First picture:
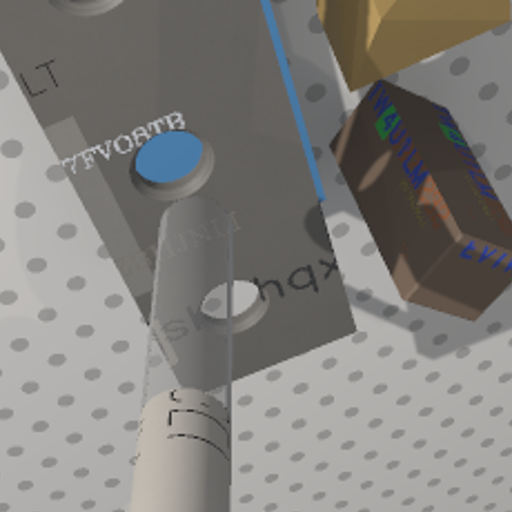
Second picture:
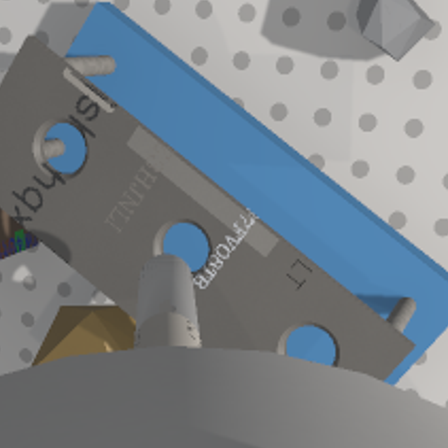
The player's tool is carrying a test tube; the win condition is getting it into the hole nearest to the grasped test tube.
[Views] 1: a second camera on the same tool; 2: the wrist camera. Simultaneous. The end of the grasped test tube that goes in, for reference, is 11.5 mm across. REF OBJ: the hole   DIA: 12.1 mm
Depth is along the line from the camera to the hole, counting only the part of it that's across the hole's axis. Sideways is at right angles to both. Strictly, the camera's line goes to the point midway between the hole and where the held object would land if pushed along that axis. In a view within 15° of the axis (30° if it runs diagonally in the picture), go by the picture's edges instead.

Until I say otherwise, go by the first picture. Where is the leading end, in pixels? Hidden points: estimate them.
(196, 227)
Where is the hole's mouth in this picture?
(172, 166)
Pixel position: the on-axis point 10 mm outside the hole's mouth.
(186, 205)
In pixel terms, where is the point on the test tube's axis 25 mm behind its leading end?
(191, 316)
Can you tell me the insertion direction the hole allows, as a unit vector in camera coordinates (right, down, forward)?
[-0.27, -0.81, 0.52]
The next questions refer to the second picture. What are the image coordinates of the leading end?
(165, 278)
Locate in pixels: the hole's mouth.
(182, 249)
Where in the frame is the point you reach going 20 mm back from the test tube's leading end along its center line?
(166, 301)
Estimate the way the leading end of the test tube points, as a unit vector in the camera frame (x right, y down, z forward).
[0.03, -0.35, 0.93]
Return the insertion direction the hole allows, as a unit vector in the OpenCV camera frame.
[0.38, -0.32, 0.87]
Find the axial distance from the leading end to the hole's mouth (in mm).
19
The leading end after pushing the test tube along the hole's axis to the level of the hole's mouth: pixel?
(194, 261)
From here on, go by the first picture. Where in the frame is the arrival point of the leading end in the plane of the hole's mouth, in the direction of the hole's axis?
(168, 147)
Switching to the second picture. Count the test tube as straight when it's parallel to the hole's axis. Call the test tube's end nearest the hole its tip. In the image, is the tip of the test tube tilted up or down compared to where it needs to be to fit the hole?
up
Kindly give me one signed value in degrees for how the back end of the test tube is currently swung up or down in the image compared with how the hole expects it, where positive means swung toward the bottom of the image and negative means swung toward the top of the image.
+11.3°
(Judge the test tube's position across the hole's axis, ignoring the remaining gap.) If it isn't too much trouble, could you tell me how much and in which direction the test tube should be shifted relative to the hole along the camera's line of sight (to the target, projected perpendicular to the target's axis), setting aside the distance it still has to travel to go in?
1 mm away from the camera
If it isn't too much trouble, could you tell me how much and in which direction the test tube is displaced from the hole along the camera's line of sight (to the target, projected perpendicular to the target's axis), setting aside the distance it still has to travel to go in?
1 mm toward the camera
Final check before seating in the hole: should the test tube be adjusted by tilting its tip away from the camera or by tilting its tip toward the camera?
It should be adjusted by tilting its tip 17.0° toward the camera.
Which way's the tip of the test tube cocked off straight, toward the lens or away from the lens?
Away
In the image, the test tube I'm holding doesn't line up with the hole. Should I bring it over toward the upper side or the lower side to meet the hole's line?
upper
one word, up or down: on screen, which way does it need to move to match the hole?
up
